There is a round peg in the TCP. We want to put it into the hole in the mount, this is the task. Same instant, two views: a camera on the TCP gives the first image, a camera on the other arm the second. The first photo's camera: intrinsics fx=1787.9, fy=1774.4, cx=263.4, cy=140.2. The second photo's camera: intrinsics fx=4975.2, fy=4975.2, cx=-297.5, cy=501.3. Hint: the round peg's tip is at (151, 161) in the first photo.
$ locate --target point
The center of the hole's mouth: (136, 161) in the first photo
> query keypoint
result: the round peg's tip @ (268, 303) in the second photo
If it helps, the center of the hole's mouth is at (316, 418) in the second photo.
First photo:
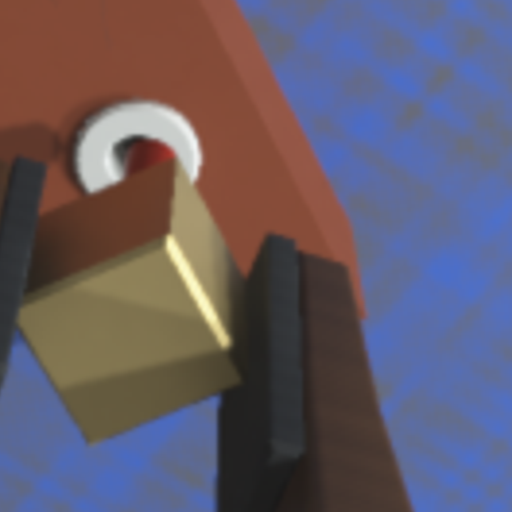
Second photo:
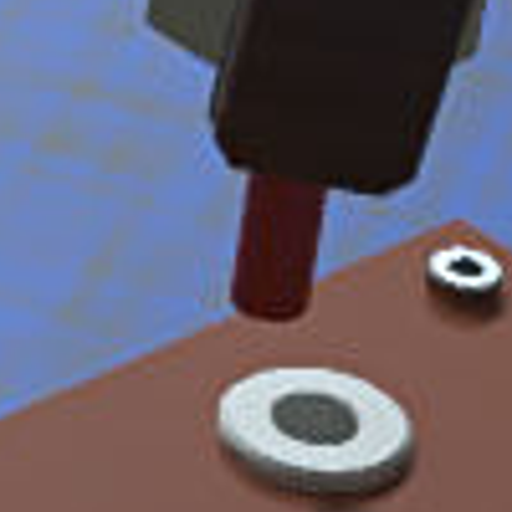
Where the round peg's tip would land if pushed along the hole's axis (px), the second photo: (252, 407)
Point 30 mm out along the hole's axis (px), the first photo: (122, 337)
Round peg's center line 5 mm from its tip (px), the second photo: (280, 228)
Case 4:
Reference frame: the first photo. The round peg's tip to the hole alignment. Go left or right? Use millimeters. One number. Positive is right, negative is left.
-1
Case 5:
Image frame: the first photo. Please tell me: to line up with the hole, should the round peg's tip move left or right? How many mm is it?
1 mm left
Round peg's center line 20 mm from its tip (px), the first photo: (137, 274)
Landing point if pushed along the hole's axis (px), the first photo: (153, 127)
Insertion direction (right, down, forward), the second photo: [-0.07, 0.81, 0.58]
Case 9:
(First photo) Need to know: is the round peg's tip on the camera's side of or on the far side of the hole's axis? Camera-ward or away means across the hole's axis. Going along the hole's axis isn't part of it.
Camera's side
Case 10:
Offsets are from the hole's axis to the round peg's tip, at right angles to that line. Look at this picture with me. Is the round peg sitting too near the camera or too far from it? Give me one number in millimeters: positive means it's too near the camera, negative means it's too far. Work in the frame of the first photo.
+3 mm
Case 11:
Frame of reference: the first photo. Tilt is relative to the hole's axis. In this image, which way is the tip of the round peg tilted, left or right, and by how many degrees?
Right, 2 degrees
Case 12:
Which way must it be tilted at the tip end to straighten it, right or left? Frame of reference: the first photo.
left
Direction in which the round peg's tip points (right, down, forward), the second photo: [-0.06, 0.79, 0.60]
